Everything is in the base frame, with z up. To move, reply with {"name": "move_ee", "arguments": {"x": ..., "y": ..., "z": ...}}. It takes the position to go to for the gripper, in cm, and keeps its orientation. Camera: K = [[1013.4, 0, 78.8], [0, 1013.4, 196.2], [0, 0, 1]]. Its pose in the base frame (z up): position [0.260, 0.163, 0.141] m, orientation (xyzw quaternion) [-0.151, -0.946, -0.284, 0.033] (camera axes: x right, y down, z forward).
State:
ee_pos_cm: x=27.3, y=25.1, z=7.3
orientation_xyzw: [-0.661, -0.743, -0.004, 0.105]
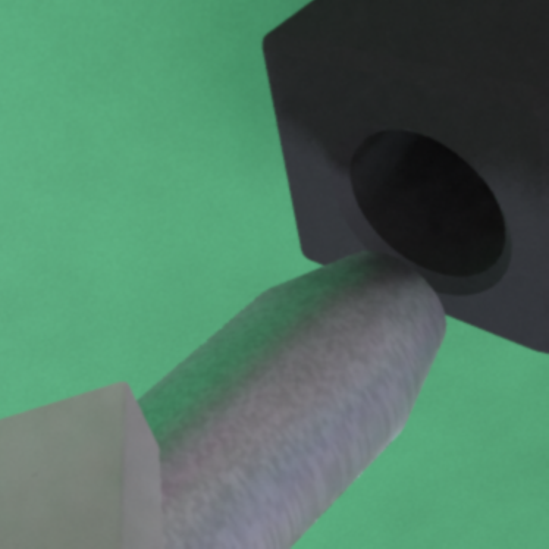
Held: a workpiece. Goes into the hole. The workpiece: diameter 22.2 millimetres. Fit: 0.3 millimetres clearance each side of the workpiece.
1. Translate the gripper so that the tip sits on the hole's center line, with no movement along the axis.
{"name": "move_ee", "arguments": {"x": 27.5, "y": 24.7, "z": 7.0}}
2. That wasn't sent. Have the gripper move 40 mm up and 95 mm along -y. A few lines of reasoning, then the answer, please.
Now at x=27.3, y=25.1, z=7.3
Move by x=0.0, y=-9.5, z=4.0
x: 27.3 + 0.0 = 27.3
y: 25.1 - 9.5 = 15.6
z: 7.3 + 4.0 = 11.3
Answer: {"name": "move_ee", "arguments": {"x": 27.3, "y": 15.6, "z": 11.3}}
